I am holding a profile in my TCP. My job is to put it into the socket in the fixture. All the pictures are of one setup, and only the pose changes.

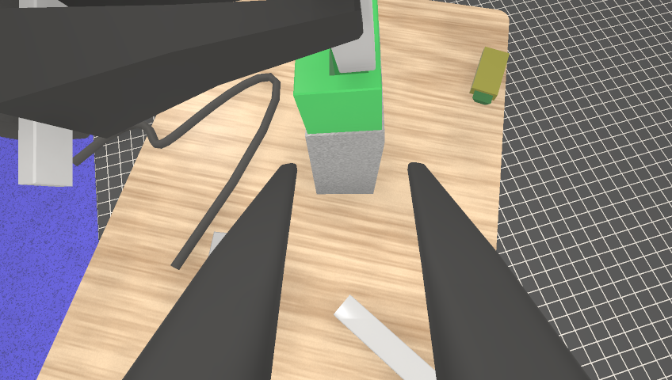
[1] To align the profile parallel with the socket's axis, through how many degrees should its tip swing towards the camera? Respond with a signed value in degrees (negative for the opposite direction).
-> 18

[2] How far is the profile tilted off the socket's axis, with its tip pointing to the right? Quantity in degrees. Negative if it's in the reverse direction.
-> 3

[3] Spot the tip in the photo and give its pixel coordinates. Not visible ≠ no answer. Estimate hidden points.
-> [356, 53]

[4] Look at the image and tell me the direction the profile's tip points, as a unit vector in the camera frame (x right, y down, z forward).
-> [0.13, 0.04, 0.99]

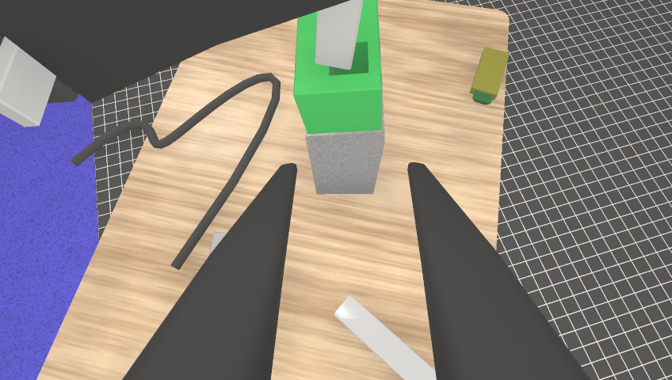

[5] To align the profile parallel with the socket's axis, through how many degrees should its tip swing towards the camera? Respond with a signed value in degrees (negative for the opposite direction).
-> 0

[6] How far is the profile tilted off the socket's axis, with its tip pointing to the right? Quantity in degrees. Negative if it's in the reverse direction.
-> -11

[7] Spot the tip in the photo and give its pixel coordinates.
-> [335, 53]

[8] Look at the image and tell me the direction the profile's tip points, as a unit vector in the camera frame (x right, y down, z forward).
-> [-0.08, 0.39, 0.92]

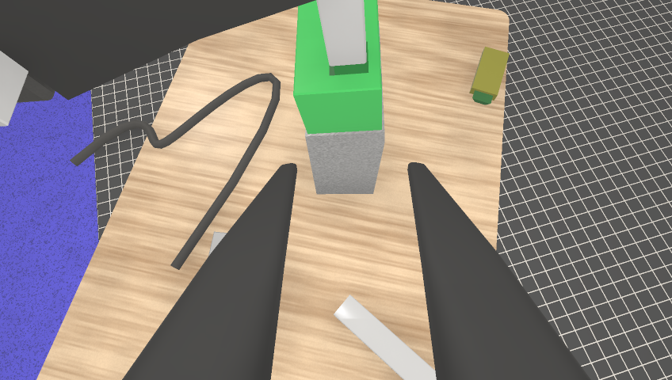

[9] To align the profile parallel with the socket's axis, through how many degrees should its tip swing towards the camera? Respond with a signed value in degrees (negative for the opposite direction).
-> 0

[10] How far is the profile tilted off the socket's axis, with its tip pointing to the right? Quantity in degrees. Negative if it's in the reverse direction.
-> 0

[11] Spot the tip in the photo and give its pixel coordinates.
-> [347, 49]

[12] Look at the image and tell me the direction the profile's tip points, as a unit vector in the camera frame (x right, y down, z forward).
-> [0.12, 0.36, 0.93]

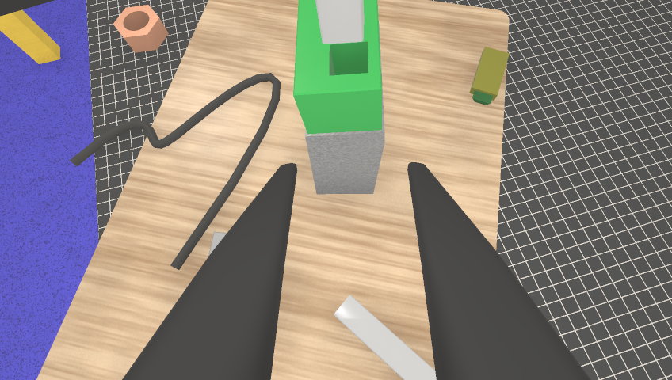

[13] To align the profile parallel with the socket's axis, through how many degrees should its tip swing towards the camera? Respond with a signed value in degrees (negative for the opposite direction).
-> -10

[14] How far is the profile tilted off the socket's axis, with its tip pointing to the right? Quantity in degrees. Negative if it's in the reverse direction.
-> -1

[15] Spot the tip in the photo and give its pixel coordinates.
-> [343, 29]

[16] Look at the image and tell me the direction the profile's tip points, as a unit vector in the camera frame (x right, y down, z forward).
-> [0.11, 0.51, 0.85]

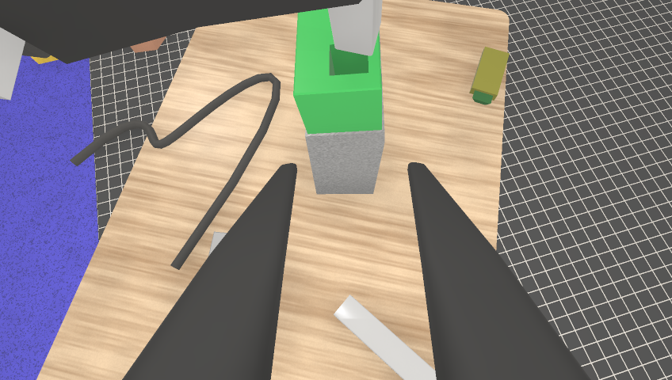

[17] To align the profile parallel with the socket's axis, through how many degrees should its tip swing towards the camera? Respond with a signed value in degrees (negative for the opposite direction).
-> 15

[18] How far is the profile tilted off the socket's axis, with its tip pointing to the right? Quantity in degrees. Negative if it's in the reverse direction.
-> 0

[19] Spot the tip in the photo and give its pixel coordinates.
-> [357, 34]

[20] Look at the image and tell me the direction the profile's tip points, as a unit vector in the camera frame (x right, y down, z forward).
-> [0.09, 0.11, 0.99]

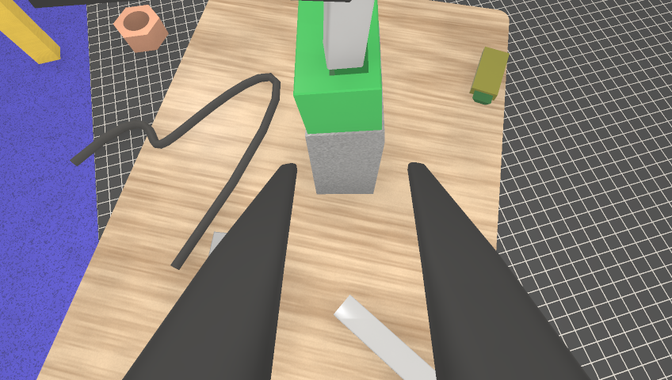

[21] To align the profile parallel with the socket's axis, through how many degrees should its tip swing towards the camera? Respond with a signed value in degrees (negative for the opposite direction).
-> 1

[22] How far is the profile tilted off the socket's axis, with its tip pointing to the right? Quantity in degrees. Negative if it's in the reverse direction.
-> -9

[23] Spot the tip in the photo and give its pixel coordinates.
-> [342, 53]

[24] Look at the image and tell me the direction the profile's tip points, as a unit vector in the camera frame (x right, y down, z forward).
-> [-0.05, 0.35, 0.93]
